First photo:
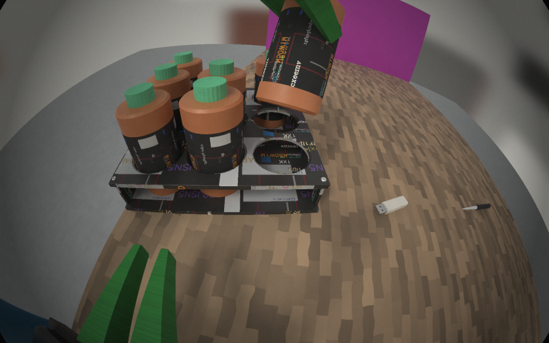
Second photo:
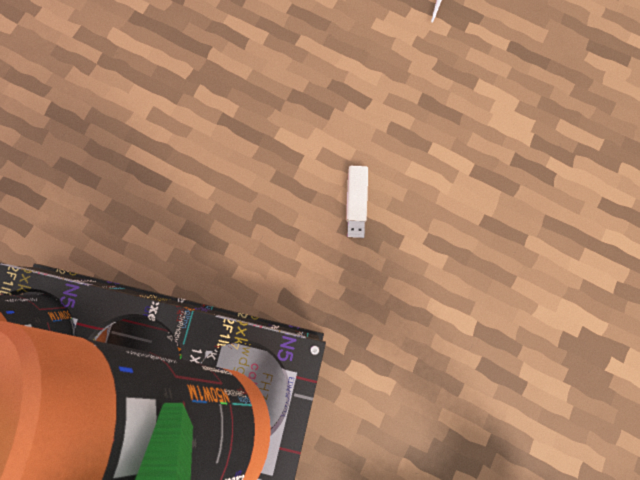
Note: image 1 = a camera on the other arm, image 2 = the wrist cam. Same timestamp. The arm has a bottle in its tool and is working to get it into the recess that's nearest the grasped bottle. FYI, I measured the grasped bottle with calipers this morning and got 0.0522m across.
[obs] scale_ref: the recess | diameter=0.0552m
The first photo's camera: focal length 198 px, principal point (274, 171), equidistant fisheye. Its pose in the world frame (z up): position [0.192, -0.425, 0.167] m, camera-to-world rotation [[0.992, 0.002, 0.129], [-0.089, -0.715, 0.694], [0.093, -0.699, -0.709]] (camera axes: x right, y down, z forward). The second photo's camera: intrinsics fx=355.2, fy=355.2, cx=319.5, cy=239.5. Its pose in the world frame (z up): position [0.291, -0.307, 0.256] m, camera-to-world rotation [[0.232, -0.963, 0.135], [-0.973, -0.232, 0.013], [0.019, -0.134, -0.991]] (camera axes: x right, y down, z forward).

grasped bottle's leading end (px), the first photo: (286, 107)
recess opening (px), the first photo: (281, 152)
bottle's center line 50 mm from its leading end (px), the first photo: (302, 51)
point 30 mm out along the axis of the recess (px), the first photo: (285, 126)
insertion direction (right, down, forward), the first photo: [-0.09, 0.70, 0.71]
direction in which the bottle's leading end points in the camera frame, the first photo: [-0.26, 0.92, 0.31]
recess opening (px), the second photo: (237, 393)
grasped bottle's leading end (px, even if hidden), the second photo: (217, 434)
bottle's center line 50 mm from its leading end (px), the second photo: (122, 440)
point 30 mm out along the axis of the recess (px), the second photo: (224, 411)
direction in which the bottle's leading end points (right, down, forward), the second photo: [0.34, 0.42, 0.84]
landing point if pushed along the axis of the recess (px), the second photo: (241, 398)
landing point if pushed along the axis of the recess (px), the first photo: (279, 153)
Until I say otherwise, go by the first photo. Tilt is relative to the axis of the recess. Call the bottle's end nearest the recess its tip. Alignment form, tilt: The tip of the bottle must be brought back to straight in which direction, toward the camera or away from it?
The tip must be brought back 27.3° away from the camera.
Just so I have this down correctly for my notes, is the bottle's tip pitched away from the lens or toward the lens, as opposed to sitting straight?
Toward
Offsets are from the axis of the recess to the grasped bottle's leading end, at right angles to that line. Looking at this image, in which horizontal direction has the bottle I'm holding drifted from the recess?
To the left.
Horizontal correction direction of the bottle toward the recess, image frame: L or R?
R
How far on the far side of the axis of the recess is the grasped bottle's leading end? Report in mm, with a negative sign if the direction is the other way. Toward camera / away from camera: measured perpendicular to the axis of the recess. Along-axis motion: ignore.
-2.9
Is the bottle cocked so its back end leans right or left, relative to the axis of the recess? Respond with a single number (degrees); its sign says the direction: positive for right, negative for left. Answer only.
7.3
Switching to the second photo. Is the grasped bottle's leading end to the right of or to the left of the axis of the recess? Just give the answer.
right
